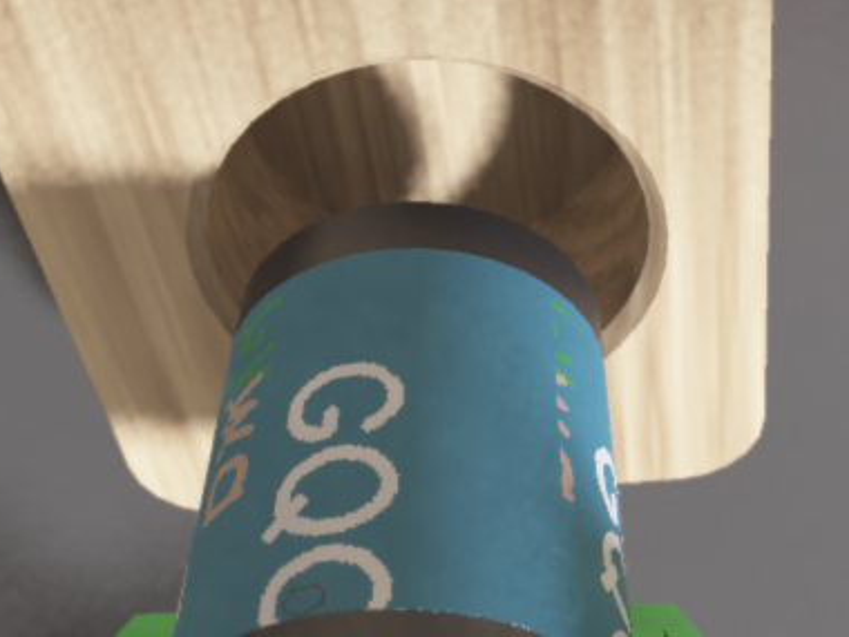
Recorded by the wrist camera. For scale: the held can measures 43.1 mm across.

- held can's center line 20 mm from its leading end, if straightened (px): (413, 455)
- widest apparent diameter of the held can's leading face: 322 px
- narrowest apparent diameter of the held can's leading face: 219 px
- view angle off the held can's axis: 48°
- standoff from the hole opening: 0.8 mm
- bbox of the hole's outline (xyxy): [204, 71, 650, 403]

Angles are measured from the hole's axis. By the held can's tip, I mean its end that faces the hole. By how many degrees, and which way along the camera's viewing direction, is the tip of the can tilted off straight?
2° toward the camera

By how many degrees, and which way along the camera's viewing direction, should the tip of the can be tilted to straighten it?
2° away from the camera
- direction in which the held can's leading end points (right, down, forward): [-0.01, -0.62, 0.79]
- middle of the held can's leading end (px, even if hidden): (421, 321)
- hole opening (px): (428, 254)
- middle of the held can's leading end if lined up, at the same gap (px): (427, 259)

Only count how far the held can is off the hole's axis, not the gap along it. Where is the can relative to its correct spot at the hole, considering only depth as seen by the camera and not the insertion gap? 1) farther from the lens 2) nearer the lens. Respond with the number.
1
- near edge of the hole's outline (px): (438, 71)
